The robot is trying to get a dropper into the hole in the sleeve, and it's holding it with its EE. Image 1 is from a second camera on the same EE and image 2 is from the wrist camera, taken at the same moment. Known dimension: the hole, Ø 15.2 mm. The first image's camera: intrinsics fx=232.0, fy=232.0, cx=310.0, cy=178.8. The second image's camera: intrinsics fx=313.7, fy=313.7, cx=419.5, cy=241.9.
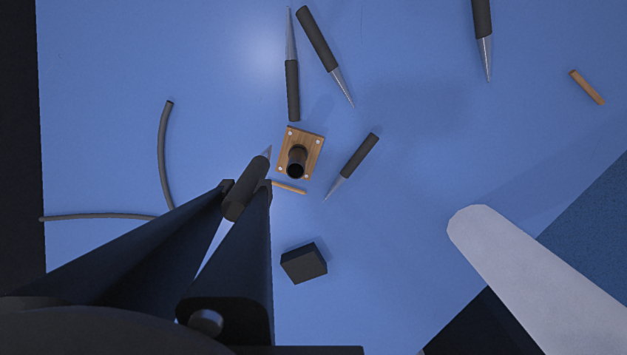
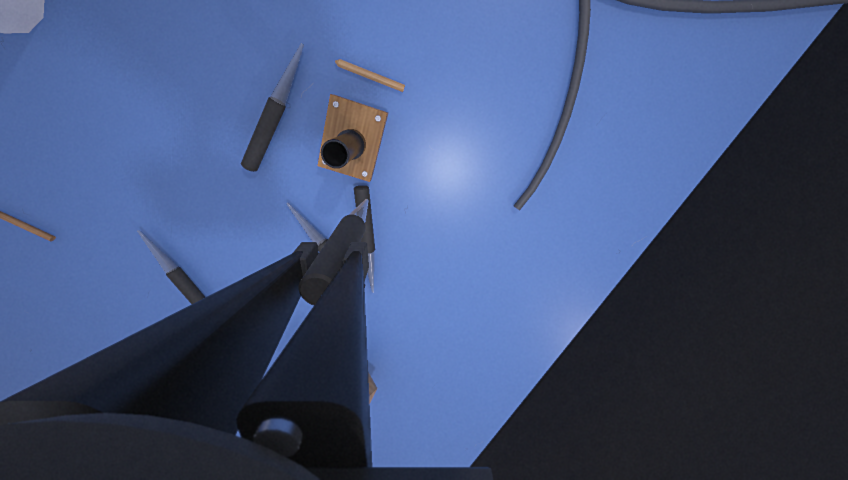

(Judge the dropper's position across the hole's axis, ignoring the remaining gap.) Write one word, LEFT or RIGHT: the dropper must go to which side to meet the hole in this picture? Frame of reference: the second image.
LEFT
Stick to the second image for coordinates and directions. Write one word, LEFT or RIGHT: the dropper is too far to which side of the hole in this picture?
RIGHT
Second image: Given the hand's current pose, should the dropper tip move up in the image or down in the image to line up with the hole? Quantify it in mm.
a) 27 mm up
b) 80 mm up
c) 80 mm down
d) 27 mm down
a
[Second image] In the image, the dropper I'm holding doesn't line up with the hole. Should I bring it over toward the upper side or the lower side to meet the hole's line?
upper
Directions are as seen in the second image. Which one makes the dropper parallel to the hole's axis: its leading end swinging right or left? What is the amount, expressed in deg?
0.0°
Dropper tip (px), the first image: (270, 145)
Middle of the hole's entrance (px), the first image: (295, 170)
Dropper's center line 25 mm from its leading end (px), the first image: (265, 155)
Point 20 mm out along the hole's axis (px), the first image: (294, 179)
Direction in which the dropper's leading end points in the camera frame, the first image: [0.00, -0.41, 0.91]
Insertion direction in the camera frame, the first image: [0.00, -0.41, 0.91]
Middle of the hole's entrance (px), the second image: (334, 154)
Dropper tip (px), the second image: (366, 200)
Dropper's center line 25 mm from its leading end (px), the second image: (359, 213)
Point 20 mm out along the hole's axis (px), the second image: (326, 159)
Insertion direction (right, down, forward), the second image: [0.00, -0.41, 0.91]
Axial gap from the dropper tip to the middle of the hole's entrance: 10 mm
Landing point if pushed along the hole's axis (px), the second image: (369, 196)
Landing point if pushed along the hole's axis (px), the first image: (272, 142)
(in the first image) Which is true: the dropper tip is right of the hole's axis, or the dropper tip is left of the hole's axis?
Left
